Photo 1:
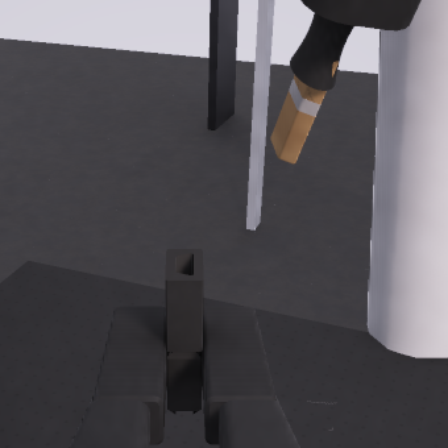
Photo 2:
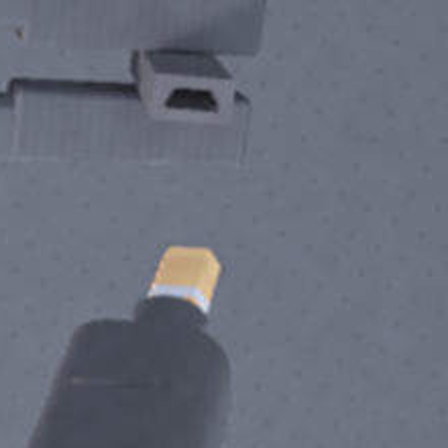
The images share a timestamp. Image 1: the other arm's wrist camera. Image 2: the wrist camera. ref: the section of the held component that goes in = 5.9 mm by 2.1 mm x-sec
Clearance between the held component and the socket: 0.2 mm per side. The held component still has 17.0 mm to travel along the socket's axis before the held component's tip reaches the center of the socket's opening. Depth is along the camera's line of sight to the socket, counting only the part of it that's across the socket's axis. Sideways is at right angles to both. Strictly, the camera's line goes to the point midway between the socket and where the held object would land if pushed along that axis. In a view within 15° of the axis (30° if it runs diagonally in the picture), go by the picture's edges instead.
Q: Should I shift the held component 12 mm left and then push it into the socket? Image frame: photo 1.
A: Not yet. Swing the held component's tail end 13.8 degrees left and 16.4 degrees away from the camera, pivoting on its tip. Twist it 11.5 degrees clockwise, as seen from its tail end. Then make that move, and guide it straight in.

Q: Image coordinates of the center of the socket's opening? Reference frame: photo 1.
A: [184, 264]

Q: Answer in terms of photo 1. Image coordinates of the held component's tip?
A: [281, 148]

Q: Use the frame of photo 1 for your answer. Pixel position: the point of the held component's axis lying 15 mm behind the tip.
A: [326, 36]

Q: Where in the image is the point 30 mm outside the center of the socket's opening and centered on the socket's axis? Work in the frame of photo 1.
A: [184, 35]

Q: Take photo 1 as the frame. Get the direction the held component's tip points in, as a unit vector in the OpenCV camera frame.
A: [-0.22, 0.62, 0.75]

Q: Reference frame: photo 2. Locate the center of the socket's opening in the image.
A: [192, 99]

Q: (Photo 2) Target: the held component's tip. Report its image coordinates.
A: [189, 256]

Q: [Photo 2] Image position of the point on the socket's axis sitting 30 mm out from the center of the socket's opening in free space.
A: [244, 185]

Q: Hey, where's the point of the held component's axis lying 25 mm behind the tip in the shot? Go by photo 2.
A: [136, 416]

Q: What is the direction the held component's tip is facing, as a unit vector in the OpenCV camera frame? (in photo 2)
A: [0.29, -0.42, 0.86]

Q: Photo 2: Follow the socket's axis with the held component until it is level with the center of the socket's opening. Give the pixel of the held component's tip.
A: [167, 200]

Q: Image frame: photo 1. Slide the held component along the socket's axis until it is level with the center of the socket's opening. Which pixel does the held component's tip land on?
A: [272, 268]
